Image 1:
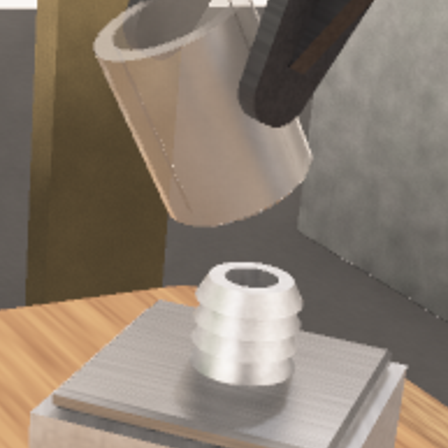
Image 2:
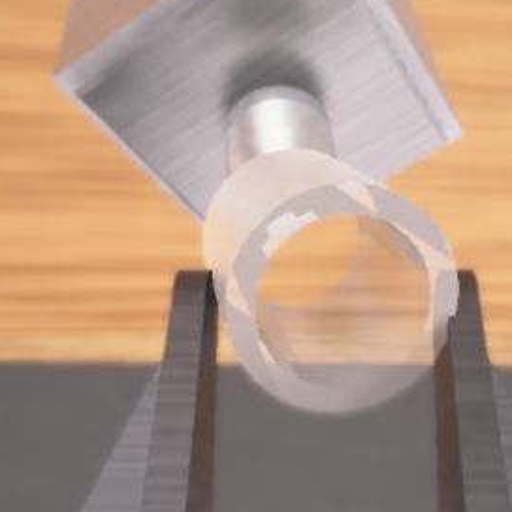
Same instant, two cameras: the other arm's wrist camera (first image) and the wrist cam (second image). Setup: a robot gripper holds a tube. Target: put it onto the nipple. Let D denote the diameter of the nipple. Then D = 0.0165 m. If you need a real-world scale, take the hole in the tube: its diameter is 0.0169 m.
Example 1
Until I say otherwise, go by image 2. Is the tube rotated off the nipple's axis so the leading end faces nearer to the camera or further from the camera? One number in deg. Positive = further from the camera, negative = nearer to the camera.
27

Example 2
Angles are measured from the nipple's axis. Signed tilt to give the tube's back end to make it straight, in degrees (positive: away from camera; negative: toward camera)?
+27°

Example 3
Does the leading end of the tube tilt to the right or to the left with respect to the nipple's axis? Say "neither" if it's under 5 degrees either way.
Left

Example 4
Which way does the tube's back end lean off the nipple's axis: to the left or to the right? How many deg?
Right, 9 degrees

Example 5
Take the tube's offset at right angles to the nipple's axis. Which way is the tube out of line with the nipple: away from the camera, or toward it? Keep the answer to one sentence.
It is out of line toward the camera.

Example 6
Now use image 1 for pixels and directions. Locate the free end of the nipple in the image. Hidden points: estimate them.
[251, 277]

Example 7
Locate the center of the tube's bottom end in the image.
[239, 182]

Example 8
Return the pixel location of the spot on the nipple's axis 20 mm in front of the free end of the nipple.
[265, 149]

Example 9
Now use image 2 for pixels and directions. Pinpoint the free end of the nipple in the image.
[284, 190]

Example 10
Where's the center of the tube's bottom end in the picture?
[292, 239]

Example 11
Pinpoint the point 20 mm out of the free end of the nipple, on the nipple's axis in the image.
[296, 289]

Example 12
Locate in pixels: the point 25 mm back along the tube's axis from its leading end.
[340, 298]

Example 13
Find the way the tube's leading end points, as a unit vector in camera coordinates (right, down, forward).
[-0.22, -0.33, 0.92]

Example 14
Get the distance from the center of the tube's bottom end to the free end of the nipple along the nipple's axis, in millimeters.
15.6 mm

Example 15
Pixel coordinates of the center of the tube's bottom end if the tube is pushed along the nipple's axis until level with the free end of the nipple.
[283, 165]

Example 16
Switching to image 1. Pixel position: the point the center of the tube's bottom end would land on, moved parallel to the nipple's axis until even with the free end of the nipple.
[229, 282]
